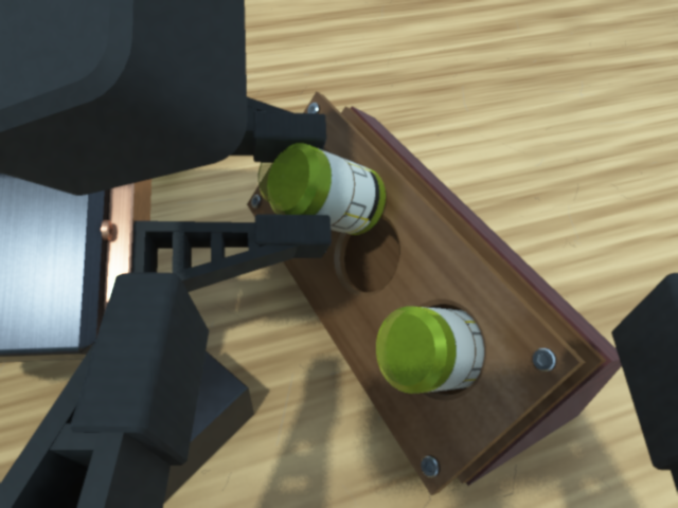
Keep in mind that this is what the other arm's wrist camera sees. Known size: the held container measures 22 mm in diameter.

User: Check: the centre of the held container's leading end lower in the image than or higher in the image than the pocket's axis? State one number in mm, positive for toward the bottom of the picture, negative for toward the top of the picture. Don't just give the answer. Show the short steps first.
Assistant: Leading end at (362, 202), pocket at (365, 253)
Gap along the axis ≈ 0.1 mm
Pushed straight in, it lands at (363, 202)
Its miss has a component of 48.8 px toward the top of the picture
Scale that way ≈ 3.07 px/mm
Offset = 48.8 / 3.07 = 15.9 mm
So: -15.9
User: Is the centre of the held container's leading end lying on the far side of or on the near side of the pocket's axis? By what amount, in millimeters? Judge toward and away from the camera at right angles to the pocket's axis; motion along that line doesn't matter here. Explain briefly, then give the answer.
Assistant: Leading end at (362, 202), pocket at (365, 253)
Gap along the axis ≈ 0.1 mm
Pushed straight in, it lands at (363, 202)
Its miss has a component of 15.2 px to the far side
Scale that way ≈ 2.29 px/mm
Offset = 15.2 / 2.29 = 6.6 mm
So: 6.6 mm to the far side
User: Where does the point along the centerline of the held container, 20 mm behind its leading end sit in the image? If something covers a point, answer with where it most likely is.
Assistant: (319, 189)
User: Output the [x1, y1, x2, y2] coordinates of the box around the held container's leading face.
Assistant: [342, 176, 384, 229]
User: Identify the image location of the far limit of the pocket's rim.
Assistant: (338, 245)
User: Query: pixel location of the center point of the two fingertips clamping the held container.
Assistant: (323, 187)
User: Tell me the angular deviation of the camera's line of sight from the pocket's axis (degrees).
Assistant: 41
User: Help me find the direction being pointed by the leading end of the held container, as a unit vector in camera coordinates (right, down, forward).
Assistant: [0.68, 0.13, 0.72]
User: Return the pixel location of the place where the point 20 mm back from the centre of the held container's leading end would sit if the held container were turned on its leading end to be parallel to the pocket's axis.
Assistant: (319, 189)
